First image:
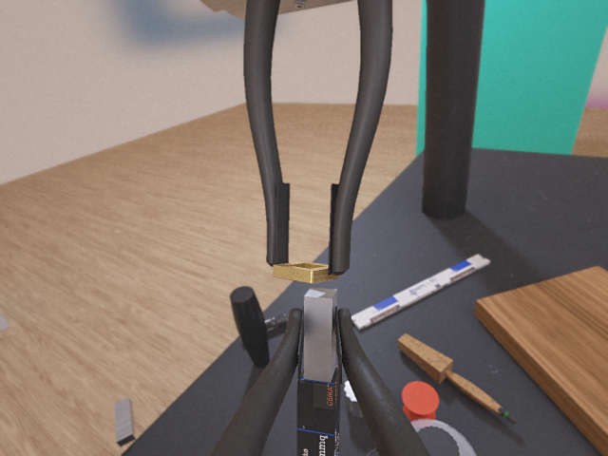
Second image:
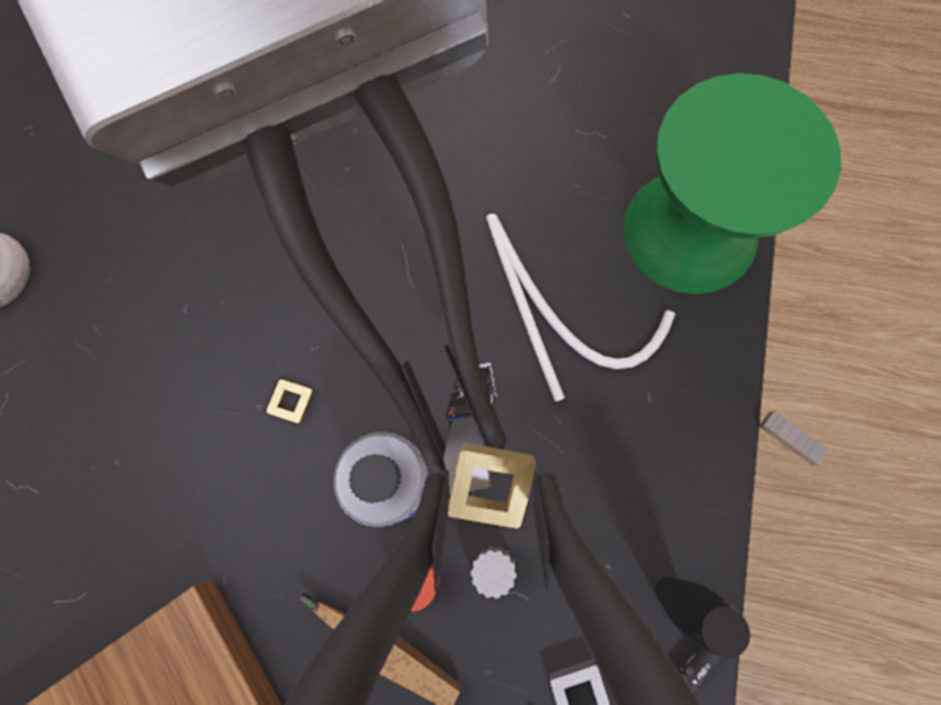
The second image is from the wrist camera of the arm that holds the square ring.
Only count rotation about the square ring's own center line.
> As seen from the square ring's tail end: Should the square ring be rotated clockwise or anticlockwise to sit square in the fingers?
anticlockwise
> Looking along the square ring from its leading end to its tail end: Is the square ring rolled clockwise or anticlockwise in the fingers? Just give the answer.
anticlockwise
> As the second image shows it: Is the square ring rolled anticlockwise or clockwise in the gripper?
clockwise
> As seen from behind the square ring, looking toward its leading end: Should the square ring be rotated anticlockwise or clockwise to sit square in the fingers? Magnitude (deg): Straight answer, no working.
anticlockwise, 12.1°
